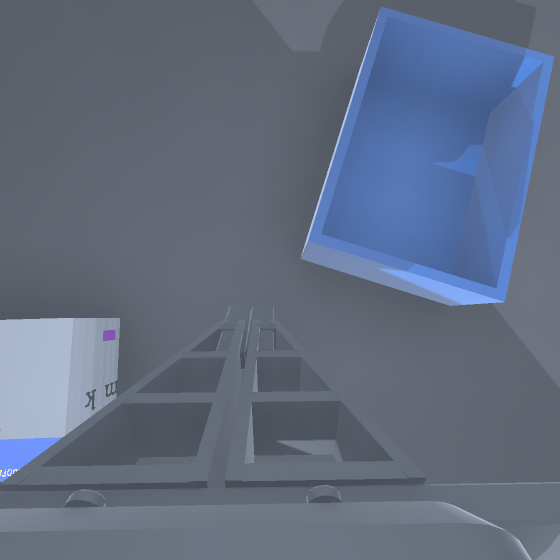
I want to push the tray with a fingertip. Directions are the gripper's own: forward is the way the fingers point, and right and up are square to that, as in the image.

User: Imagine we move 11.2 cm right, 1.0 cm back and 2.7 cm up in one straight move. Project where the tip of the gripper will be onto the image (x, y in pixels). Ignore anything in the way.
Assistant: [553, 263]

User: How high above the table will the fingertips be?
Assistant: 3.5 cm

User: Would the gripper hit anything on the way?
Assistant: Yes.

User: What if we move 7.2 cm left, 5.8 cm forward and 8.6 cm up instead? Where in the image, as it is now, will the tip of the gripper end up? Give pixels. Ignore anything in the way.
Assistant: [107, 103]
